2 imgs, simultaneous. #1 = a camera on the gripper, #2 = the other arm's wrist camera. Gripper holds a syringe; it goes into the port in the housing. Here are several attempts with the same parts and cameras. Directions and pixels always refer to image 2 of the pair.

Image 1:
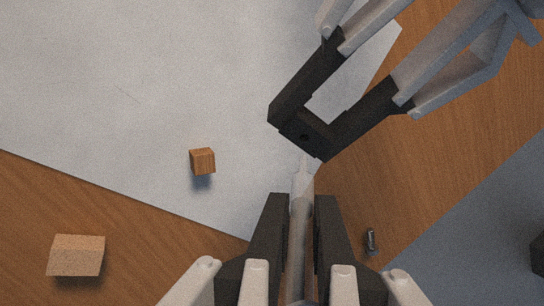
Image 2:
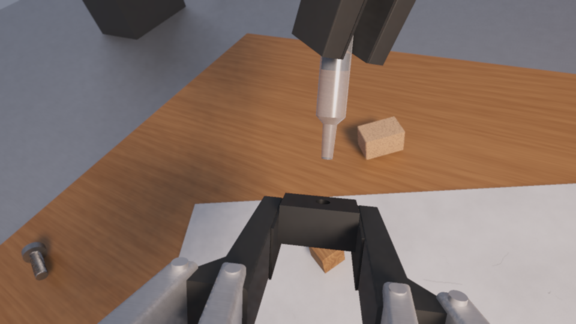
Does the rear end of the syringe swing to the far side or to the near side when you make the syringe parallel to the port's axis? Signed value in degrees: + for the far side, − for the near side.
0
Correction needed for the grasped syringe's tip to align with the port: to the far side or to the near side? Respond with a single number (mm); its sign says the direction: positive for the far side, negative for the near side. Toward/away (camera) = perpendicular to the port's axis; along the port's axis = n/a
0.0
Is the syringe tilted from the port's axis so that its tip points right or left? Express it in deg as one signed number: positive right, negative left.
0
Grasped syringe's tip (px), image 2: (326, 158)
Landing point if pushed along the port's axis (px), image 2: (322, 201)
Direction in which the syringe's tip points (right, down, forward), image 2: [-0.06, 0.98, 0.20]

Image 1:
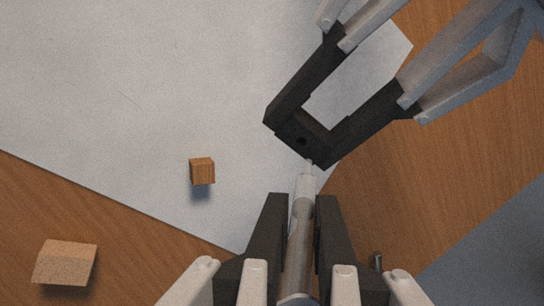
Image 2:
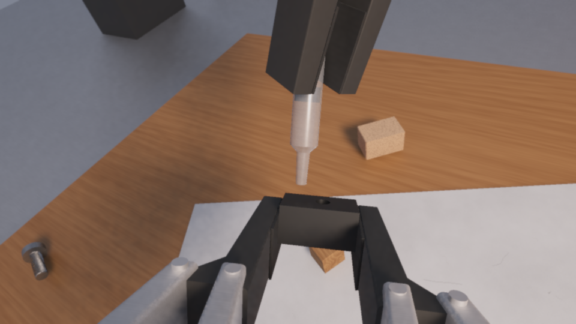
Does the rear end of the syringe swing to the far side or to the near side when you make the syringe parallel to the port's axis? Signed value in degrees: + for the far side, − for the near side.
0
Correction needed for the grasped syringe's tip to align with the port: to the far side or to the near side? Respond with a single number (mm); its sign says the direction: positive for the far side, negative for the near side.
-4.8
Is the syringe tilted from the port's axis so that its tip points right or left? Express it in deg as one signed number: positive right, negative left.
0
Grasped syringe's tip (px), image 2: (300, 183)
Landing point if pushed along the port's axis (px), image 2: (299, 196)
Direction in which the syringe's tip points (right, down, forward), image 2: [-0.06, 0.98, 0.20]

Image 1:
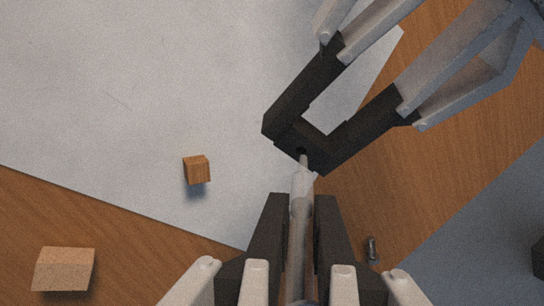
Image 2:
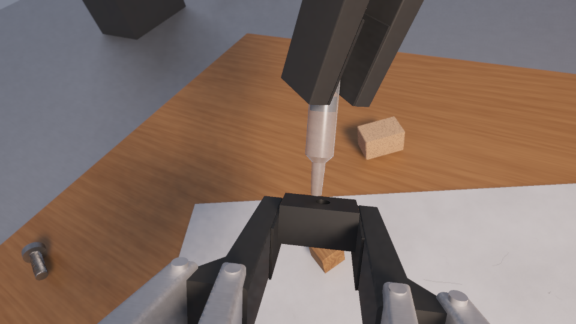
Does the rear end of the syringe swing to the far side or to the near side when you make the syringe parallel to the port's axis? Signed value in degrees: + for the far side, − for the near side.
0
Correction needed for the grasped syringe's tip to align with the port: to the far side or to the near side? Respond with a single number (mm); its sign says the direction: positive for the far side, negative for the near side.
-1.5
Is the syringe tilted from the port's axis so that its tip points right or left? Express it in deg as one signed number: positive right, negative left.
0
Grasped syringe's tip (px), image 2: (315, 194)
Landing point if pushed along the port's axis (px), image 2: (315, 200)
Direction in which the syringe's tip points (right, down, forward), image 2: [-0.06, 0.98, 0.20]

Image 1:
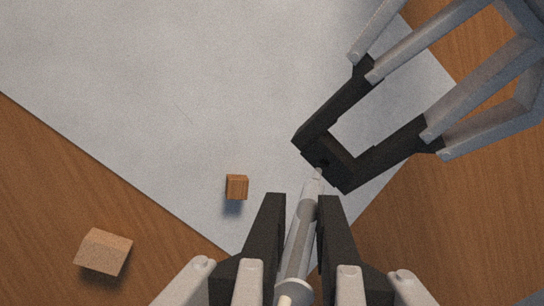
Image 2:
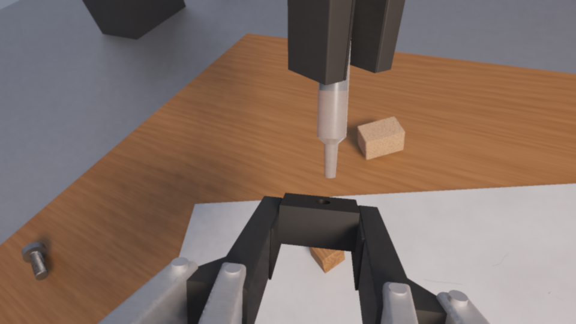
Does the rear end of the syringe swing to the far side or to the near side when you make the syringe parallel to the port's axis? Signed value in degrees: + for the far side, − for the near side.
4
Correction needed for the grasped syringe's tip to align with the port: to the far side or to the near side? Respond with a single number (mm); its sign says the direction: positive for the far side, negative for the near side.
-0.5
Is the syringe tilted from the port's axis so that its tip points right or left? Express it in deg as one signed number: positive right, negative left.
3
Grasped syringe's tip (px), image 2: (329, 176)
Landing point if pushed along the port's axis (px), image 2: (327, 202)
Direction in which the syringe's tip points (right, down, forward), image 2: [0.00, 0.96, 0.27]
